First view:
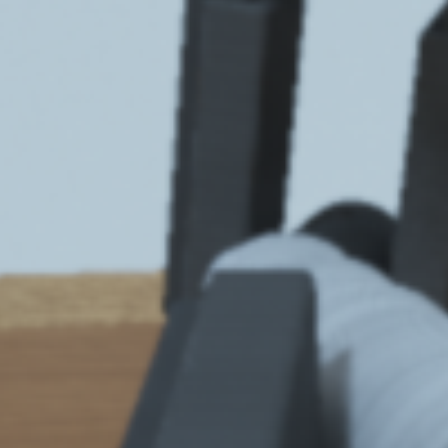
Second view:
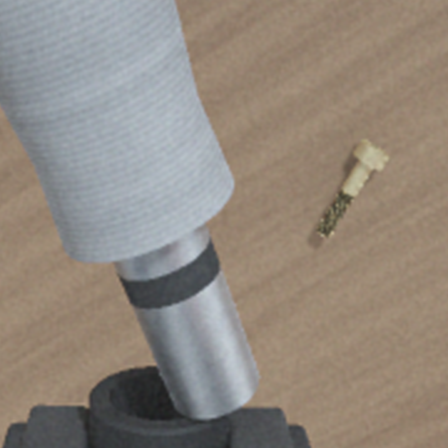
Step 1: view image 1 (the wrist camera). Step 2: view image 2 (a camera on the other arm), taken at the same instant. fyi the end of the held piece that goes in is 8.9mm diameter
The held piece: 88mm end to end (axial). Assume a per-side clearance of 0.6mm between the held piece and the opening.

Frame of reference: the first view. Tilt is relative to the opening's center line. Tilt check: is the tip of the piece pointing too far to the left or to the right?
left
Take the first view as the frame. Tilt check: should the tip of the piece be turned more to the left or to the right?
right
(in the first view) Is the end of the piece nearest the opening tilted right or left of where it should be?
left
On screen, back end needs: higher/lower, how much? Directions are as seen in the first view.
Lower, 2°
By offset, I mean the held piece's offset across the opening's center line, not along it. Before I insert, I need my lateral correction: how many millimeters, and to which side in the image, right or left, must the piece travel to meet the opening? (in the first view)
5.4 mm, right
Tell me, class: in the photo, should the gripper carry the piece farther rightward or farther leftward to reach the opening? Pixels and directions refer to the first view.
It should carry it farther rightward.
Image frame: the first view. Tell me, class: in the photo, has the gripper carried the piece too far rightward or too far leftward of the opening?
It has carried it too far leftward.
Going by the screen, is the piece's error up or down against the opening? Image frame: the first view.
The error is up on the screen.
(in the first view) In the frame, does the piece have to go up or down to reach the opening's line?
It has to go down in the frame.
